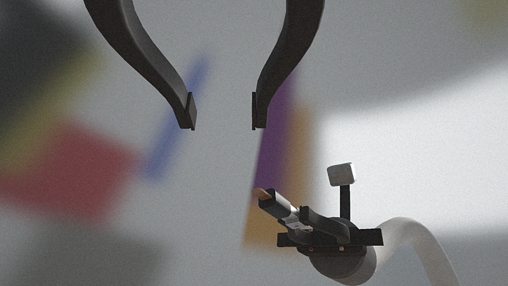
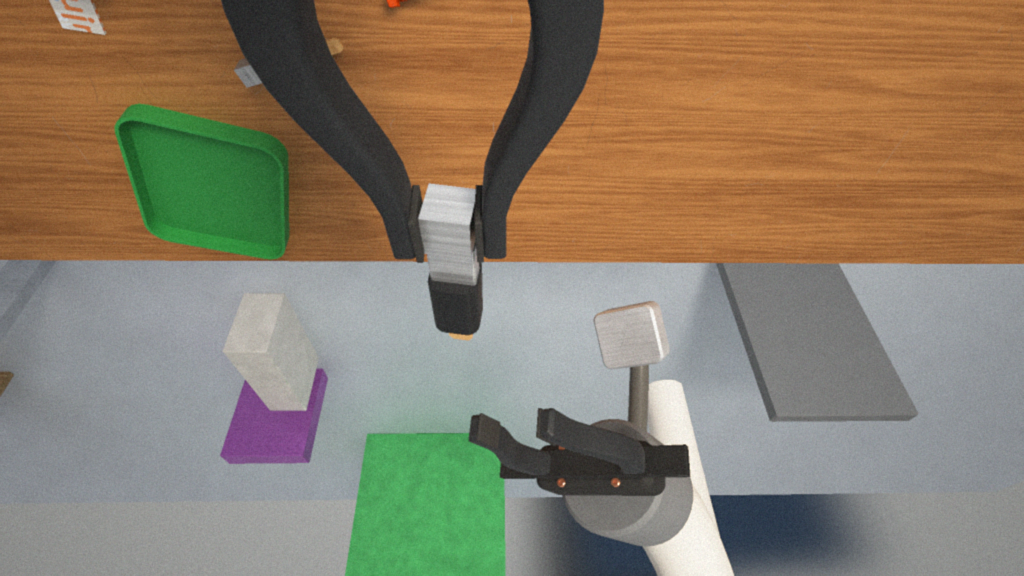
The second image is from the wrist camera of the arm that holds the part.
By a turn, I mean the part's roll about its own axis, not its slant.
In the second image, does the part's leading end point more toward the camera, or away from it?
Away
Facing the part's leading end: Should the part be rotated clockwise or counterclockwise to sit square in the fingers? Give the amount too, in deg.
Clockwise, 8°
